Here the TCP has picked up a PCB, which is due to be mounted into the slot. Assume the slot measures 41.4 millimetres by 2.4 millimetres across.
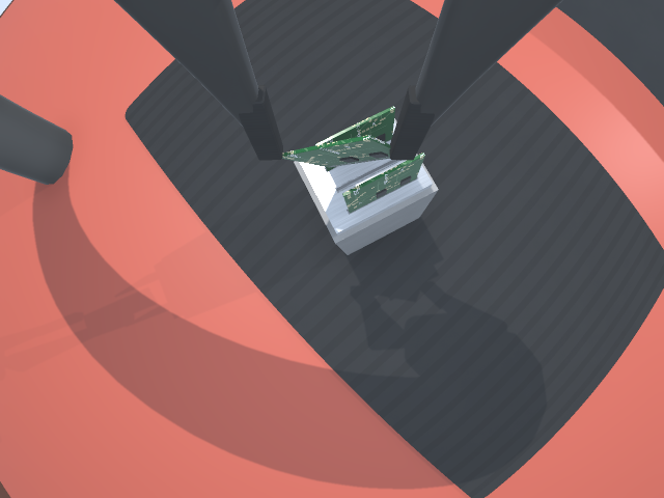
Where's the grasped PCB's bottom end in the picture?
(366, 160)

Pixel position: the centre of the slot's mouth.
(371, 172)

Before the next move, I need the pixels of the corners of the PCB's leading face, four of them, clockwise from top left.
(329, 164), (406, 152), (406, 156), (330, 167)

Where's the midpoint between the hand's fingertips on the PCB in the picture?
(336, 151)

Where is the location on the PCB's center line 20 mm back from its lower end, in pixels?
(346, 154)

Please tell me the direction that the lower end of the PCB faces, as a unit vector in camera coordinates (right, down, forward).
[0.51, -0.08, 0.86]

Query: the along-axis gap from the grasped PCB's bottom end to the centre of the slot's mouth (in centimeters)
2.26 cm

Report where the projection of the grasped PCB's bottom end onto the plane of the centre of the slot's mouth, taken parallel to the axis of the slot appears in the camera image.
(367, 174)

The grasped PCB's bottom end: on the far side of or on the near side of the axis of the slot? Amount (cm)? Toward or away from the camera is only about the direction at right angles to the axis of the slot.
near side, 0.10 cm

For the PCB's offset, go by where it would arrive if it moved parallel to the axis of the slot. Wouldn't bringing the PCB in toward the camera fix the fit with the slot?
No

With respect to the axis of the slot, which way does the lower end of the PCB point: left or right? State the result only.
right

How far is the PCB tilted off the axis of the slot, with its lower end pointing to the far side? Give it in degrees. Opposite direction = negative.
10

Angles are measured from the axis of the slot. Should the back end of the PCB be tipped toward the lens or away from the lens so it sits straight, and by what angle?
Away from the lens, 10°

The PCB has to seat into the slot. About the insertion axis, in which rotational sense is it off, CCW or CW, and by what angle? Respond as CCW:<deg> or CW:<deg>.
CW:26

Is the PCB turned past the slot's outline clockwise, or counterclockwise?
clockwise

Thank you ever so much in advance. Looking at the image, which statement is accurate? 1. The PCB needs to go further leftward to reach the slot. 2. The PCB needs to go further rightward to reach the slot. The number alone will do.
2

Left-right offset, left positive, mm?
2.0 mm
